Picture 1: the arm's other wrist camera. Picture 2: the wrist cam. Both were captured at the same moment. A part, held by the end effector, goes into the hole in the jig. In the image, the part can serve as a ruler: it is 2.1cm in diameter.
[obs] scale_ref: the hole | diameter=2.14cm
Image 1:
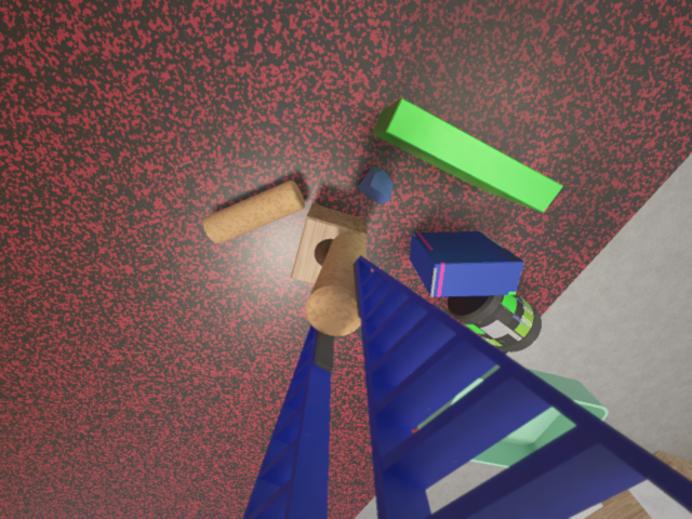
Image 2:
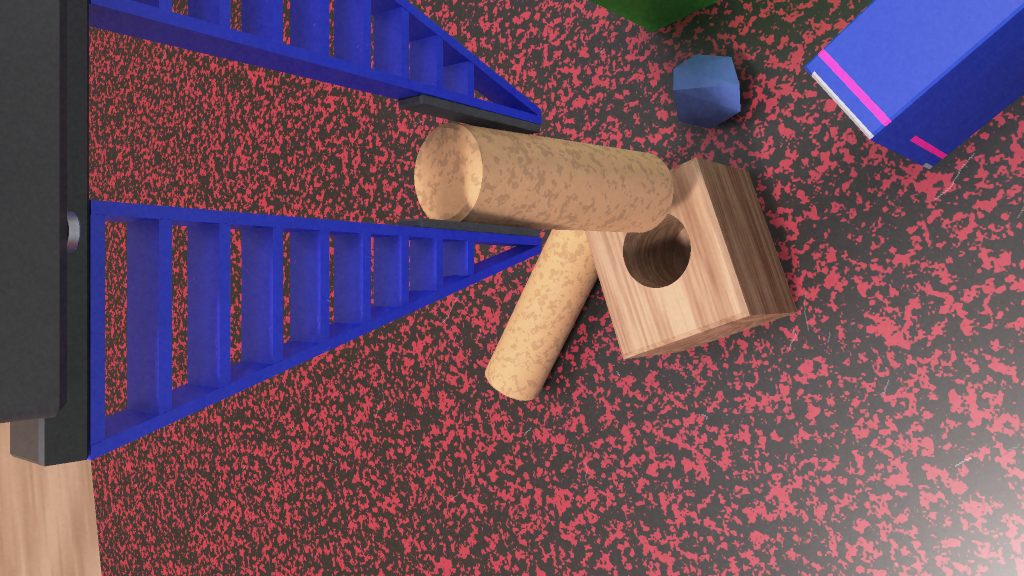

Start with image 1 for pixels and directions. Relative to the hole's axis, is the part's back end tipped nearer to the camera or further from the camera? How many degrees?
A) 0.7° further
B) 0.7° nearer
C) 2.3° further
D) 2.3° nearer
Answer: D
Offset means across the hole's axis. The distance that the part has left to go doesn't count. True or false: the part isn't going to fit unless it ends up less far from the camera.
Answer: False
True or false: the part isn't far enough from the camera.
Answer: True
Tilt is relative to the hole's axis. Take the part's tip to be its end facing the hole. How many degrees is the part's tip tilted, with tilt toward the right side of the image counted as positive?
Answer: 5.8°
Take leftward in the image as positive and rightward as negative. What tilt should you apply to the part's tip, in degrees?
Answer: 5.8°
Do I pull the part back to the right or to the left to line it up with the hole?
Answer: left
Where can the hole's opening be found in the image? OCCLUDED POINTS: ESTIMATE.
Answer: [330, 254]
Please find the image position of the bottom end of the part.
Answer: [348, 248]
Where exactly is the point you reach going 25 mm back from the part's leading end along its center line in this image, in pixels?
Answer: [345, 265]
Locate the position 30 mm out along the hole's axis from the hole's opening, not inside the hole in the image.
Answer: [328, 275]
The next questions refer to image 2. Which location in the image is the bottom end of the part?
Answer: [642, 192]
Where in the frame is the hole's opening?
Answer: [655, 249]
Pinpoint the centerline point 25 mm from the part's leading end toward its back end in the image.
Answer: [581, 187]
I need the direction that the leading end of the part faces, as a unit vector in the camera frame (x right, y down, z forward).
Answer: [0.70, -0.03, 0.71]
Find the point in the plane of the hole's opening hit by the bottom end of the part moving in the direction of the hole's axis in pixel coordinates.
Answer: [667, 197]
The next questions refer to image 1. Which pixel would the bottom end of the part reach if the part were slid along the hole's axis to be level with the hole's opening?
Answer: [348, 240]
